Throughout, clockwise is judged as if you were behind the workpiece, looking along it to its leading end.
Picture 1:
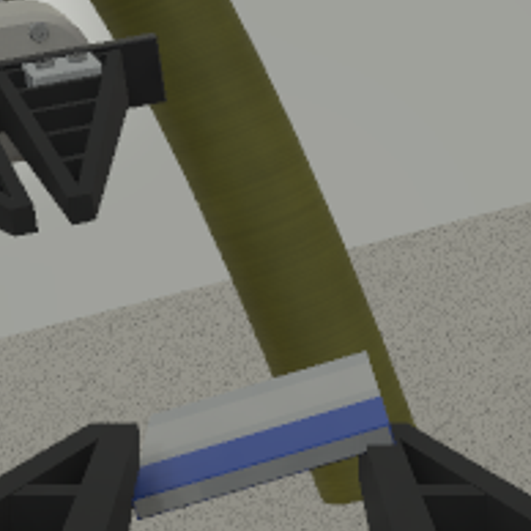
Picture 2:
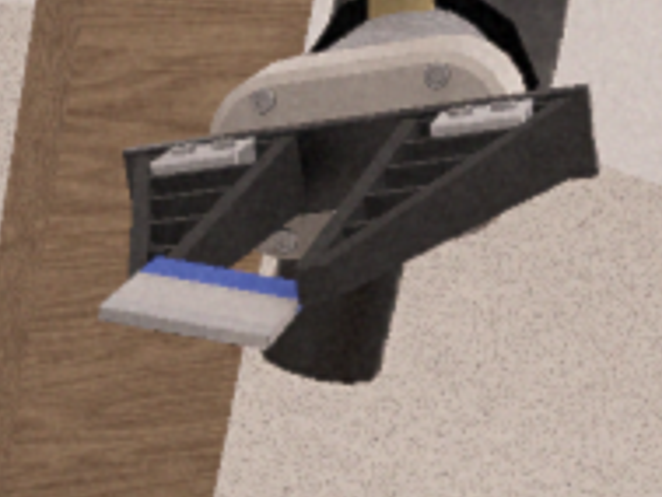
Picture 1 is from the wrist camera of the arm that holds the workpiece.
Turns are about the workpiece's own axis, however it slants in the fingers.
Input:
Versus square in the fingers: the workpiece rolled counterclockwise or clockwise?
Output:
Counterclockwise
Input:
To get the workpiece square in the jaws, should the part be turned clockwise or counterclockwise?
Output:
Clockwise
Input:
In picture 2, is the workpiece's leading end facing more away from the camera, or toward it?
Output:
Toward
